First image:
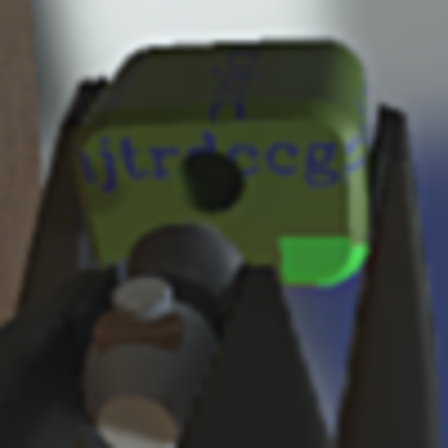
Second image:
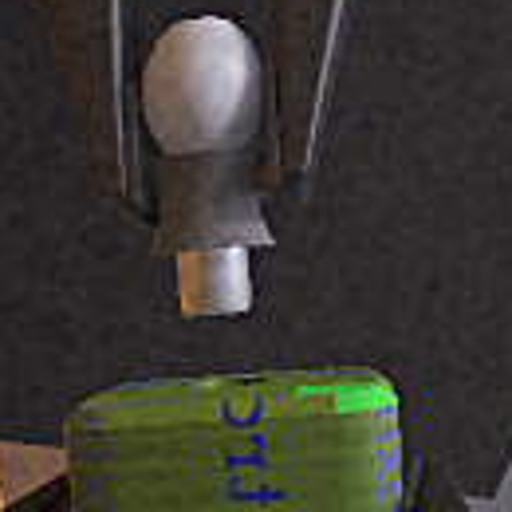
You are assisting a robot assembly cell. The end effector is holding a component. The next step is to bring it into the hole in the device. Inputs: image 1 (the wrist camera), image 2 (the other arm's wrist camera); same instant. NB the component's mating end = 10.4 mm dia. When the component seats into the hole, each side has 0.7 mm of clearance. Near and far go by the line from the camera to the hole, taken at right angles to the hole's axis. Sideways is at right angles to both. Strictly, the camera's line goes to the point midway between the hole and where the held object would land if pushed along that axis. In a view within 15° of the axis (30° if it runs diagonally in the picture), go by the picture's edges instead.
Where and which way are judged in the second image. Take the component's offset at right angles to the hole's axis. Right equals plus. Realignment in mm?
1.6 mm
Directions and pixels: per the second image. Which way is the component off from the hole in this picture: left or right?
left
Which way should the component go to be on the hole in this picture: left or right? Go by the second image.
right
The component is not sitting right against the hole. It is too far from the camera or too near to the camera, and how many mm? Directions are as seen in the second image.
Too near to the camera, by 5.5 mm.
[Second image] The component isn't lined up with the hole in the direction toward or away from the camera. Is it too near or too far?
Too near
